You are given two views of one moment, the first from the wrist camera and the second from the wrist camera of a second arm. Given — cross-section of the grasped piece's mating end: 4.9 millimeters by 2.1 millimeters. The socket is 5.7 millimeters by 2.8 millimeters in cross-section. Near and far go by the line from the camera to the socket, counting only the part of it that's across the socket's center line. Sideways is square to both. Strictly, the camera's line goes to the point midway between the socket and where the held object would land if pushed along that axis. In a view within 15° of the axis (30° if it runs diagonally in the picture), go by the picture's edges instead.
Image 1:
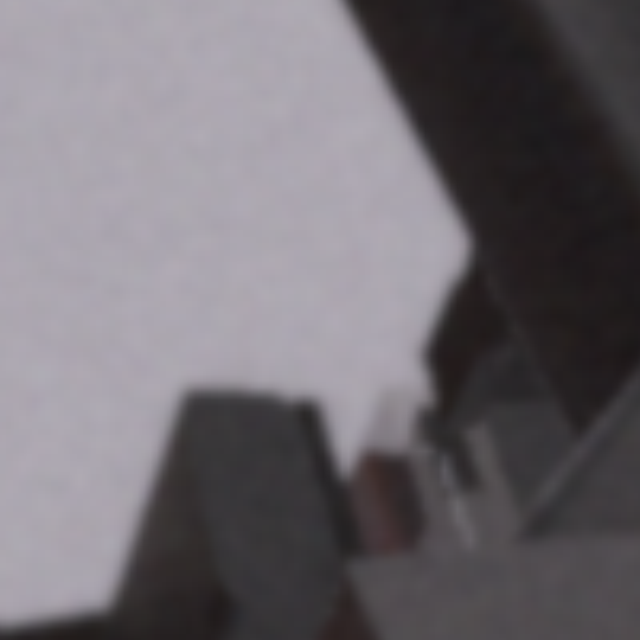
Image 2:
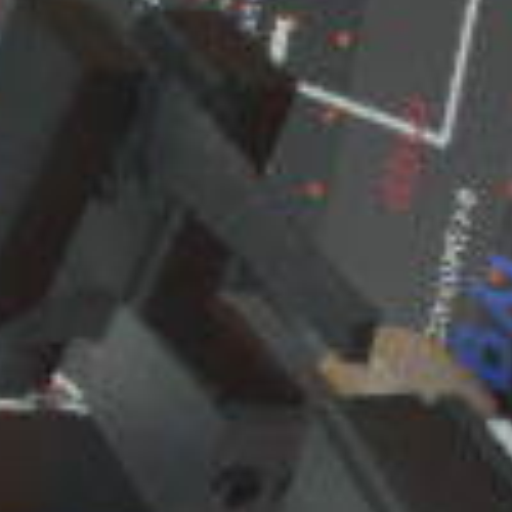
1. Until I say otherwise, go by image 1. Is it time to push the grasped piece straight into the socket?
Not yet. Roll the grasped piece 2.1° counterclockwise, as seen from its rear end. Move the grasped piece 1.2 mm right and 1.6 mm away from the camera. Then push it straight in.
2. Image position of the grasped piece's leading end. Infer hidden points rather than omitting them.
(448, 396)
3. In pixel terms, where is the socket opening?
(450, 452)
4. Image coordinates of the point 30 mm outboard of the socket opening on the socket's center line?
(596, 130)
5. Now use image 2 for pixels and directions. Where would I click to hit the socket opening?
(392, 400)
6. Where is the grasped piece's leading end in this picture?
(362, 343)
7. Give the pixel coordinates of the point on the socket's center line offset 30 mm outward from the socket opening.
(182, 157)
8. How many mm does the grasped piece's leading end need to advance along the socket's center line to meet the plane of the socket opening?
6.4 mm
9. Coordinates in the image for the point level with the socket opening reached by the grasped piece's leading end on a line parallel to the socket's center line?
(415, 403)
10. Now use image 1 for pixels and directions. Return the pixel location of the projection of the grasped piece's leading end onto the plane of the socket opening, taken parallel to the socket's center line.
(421, 458)
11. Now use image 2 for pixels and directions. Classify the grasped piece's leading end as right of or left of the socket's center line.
right
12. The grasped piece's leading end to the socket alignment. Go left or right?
left
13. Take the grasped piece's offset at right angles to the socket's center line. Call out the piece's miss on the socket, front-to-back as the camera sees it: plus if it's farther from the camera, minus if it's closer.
+1.8 mm
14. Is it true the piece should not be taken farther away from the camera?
Yes
